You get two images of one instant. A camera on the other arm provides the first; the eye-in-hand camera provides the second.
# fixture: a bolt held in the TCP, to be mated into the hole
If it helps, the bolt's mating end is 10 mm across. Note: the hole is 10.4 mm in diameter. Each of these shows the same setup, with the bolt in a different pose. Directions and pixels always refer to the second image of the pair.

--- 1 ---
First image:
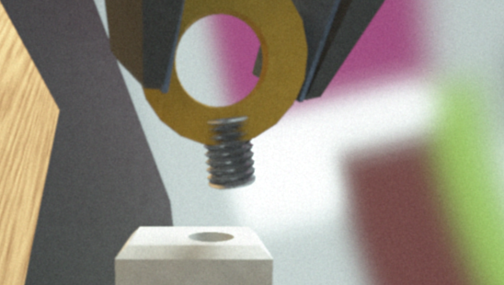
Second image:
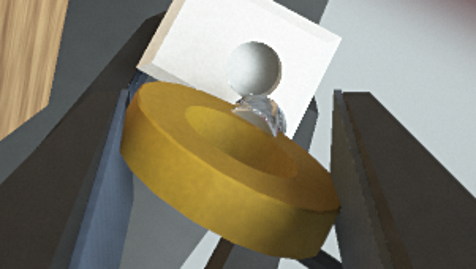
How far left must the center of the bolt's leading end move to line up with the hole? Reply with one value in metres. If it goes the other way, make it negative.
0.0001
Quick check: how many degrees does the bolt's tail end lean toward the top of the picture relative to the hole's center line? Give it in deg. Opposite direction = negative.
-5
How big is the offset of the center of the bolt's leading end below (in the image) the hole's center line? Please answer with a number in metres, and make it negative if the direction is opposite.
0.0081
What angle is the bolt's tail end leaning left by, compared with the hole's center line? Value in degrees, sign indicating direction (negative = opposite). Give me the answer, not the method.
11
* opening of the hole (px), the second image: (254, 70)
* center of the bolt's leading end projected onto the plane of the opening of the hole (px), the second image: (254, 115)
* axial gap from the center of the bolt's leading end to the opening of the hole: 0.0125 m

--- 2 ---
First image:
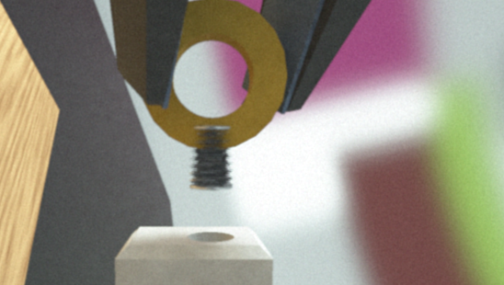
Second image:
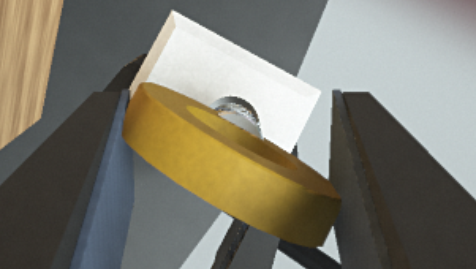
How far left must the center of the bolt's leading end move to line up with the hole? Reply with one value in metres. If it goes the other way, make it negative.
0.0000
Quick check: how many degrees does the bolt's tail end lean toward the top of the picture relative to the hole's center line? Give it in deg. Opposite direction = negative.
0
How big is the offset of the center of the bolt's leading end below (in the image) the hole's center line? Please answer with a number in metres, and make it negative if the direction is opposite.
0.0000
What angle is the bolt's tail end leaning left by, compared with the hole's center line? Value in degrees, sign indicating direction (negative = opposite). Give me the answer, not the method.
0
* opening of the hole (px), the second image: (230, 126)
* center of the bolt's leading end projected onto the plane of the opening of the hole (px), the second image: (230, 126)
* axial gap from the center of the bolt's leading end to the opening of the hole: 0.0108 m

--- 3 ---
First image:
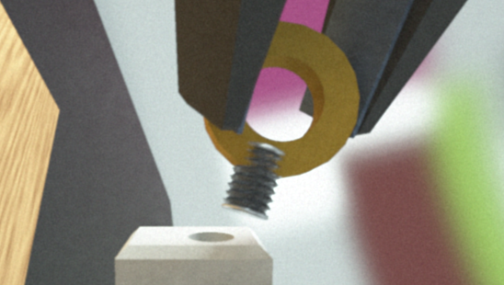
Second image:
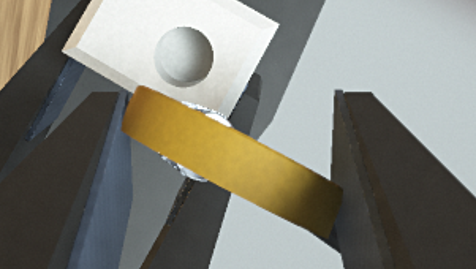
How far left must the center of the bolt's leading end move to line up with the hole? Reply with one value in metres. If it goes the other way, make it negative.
0.0004
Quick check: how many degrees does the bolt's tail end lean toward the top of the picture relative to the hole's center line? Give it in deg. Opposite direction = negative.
1
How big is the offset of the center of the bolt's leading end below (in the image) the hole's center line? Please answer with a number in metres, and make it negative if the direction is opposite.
0.0116
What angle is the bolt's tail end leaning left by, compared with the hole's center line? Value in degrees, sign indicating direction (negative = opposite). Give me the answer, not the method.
-21
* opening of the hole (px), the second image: (183, 56)
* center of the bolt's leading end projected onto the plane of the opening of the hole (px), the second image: (184, 126)
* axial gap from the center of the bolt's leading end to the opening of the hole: 0.0068 m

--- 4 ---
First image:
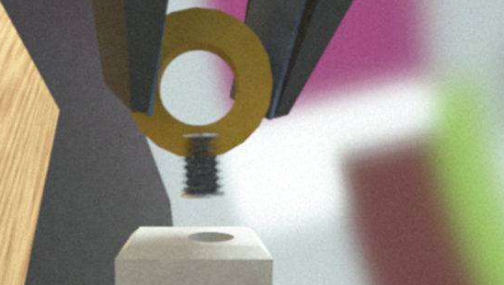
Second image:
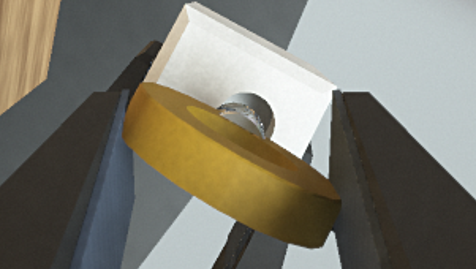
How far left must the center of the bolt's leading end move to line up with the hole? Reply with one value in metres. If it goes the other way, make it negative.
-0.0022
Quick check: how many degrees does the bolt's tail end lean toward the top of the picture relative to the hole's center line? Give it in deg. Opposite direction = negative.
3
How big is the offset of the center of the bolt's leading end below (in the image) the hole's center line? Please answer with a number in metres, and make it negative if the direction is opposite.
0.0000
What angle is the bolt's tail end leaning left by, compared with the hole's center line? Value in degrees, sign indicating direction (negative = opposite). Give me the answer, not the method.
1
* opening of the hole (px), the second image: (245, 122)
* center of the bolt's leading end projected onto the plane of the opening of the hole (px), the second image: (233, 122)
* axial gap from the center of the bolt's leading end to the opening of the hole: 0.0091 m
